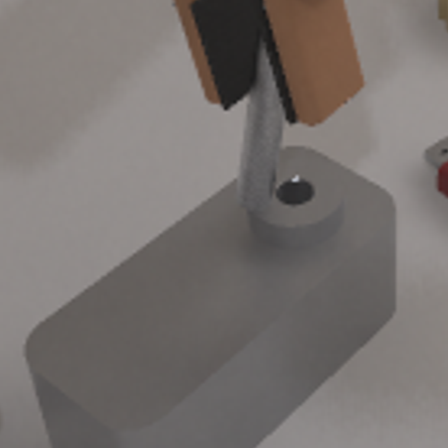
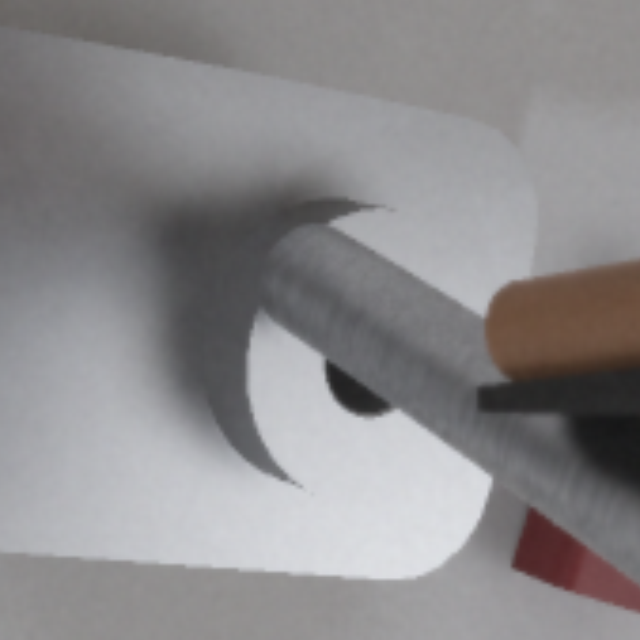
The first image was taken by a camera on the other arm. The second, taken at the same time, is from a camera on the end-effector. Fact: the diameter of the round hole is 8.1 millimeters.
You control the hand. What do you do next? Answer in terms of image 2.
Swing the gripped rod's rear end 11° up in the image and 3° towards the camera, pivoting on its tip. Shift the gripped rod 4 mm down in the image and 8 mm away from the camera. Then push it straight in.
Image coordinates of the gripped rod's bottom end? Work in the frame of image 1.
(254, 196)
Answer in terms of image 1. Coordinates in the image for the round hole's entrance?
(295, 191)
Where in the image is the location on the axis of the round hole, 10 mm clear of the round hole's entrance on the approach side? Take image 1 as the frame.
(292, 156)
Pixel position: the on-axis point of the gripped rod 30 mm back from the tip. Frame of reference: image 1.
(268, 98)
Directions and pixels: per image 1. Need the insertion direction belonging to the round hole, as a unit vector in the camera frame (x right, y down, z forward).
[-0.02, 0.80, 0.61]
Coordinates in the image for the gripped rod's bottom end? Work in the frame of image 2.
(308, 277)
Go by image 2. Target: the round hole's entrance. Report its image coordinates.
(375, 357)
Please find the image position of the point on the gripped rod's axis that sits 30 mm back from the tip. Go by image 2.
(572, 452)
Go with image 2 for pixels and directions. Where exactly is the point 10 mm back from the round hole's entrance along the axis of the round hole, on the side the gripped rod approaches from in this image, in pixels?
(456, 383)
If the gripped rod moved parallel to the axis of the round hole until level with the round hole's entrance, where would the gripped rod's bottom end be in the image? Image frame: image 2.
(301, 275)
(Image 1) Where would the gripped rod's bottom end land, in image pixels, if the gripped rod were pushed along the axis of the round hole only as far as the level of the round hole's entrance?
(254, 200)
